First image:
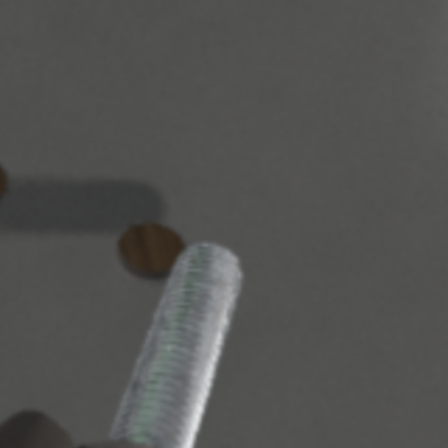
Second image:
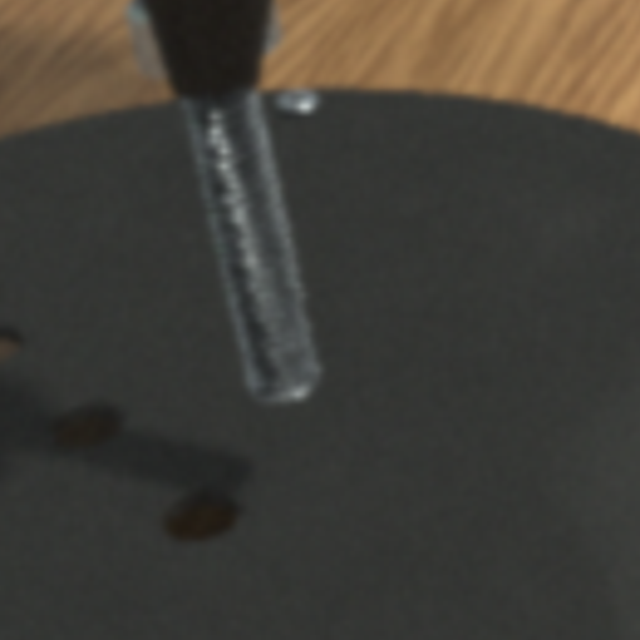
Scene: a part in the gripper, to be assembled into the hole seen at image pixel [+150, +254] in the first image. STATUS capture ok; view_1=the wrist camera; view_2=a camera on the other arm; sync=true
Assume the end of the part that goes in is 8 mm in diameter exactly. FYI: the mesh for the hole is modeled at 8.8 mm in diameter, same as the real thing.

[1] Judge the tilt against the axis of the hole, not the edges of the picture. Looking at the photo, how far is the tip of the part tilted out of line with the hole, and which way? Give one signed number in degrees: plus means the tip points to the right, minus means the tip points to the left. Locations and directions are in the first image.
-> 8°
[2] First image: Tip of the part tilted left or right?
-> Right
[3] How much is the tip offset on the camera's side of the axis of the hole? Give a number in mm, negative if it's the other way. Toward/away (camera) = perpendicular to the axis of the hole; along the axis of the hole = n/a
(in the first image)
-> 8.4
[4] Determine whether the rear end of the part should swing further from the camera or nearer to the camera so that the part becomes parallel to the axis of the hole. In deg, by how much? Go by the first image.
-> 2° further
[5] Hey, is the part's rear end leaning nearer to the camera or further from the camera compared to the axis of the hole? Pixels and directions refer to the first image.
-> nearer
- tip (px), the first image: (209, 270)
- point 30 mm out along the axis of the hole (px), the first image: (127, 417)
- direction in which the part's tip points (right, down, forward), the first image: [0.15, -0.39, 0.91]
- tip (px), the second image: (285, 385)
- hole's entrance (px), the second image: (200, 512)
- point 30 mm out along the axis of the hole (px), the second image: (167, 278)
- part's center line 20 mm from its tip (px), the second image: (248, 219)
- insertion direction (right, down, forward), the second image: [0.06, 0.89, 0.44]
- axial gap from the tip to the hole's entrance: 13.7 mm
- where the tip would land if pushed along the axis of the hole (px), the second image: (297, 488)
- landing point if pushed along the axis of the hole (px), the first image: (214, 204)
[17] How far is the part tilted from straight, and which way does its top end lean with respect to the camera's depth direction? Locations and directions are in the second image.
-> 7 degrees, top end away from the camera
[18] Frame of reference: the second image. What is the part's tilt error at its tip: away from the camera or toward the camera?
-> The tip is off by 7° toward the camera.
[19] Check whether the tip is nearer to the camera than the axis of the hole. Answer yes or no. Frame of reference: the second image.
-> no
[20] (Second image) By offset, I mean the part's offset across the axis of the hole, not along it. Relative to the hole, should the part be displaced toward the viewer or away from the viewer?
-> Toward the viewer
